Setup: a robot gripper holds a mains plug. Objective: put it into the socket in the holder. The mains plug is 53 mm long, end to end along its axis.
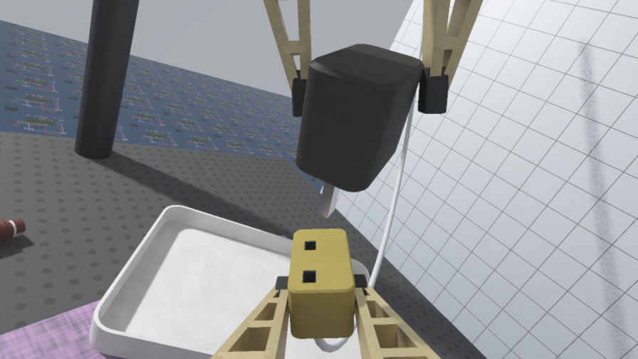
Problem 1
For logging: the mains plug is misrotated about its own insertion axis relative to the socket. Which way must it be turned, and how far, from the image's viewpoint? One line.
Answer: counterclockwise 28 degrees
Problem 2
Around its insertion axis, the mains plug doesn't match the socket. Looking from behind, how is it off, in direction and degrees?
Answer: Clockwise by 28°
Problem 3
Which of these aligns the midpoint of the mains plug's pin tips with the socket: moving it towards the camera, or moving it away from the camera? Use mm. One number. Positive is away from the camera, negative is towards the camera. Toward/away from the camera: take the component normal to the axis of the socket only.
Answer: -0.4
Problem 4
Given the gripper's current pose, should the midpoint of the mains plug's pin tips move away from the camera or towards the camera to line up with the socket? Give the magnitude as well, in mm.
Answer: towards, 0.4 mm
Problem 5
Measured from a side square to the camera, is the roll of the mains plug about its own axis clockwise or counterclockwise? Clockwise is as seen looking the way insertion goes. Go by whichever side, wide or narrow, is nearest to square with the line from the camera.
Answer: clockwise
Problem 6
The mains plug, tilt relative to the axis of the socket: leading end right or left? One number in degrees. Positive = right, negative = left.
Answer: -10
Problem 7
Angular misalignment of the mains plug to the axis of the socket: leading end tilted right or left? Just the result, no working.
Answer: left
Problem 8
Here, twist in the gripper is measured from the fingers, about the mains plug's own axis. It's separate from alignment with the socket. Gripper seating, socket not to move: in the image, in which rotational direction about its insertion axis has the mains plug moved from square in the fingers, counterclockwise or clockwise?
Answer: Clockwise
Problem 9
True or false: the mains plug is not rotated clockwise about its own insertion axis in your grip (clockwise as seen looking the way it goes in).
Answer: False
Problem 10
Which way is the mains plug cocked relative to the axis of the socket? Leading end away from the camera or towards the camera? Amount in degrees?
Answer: away, 14 degrees
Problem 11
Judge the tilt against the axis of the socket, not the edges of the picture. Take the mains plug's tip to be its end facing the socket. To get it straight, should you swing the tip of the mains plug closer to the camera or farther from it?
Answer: closer
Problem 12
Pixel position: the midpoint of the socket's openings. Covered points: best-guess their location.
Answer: (309, 259)
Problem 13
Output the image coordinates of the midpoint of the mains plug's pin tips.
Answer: (338, 197)
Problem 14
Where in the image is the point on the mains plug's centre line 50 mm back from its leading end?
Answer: (370, 70)
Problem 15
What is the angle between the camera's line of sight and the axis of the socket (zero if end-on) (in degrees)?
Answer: 55 degrees
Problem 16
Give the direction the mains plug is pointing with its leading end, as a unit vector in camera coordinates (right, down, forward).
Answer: [-0.16, 0.81, 0.57]
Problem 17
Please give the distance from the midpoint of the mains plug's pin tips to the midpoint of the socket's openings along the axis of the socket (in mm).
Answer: 28.4 mm
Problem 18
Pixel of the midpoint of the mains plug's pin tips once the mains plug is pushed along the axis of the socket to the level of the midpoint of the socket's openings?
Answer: (338, 258)
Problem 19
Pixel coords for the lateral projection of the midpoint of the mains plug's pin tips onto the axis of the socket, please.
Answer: (307, 198)
